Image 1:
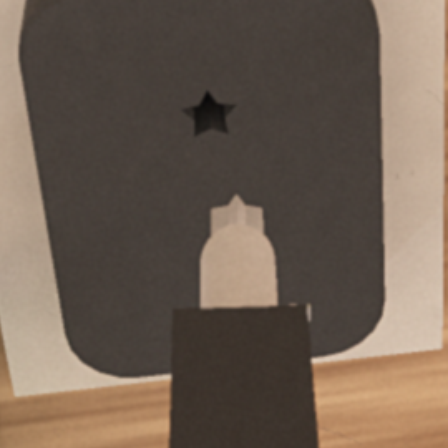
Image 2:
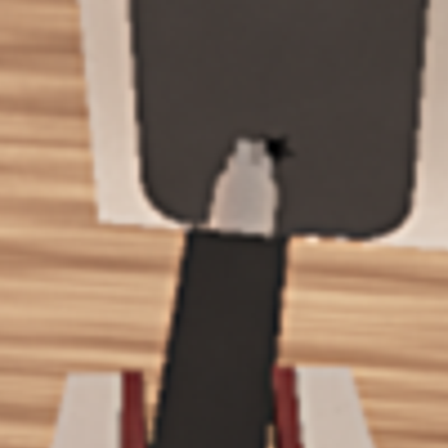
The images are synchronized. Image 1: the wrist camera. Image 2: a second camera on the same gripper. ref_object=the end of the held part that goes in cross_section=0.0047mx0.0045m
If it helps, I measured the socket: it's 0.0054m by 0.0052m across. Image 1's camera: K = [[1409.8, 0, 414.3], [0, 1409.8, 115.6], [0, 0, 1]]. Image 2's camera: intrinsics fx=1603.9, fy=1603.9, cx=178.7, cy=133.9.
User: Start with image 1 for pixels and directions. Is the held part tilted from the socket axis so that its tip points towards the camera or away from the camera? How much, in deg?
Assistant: Towards, 2 degrees
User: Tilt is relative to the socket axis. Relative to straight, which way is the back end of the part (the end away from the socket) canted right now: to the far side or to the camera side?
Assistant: Far side
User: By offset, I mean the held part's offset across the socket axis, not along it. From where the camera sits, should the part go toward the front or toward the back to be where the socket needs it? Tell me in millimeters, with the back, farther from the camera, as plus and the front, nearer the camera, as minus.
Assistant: -6.2 mm
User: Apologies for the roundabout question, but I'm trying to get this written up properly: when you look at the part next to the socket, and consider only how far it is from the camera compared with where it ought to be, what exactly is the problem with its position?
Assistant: It's too far from the camera
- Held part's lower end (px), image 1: (236, 214)
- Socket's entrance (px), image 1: (209, 115)
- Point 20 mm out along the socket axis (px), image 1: (218, 233)
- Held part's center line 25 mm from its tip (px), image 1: (241, 399)
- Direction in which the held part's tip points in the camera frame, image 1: [-0.12, -0.53, 0.84]
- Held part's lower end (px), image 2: (251, 153)
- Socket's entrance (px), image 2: (274, 149)
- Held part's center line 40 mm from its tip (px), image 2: (216, 412)
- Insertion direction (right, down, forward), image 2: [0.16, -0.62, 0.77]
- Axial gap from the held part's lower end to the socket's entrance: 8.5 mm
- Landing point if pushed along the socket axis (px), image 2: (260, 107)
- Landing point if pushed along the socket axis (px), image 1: (231, 166)
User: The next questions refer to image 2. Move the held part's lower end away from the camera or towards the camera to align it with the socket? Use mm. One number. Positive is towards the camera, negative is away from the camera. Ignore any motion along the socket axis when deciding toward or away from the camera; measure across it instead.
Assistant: -5.8
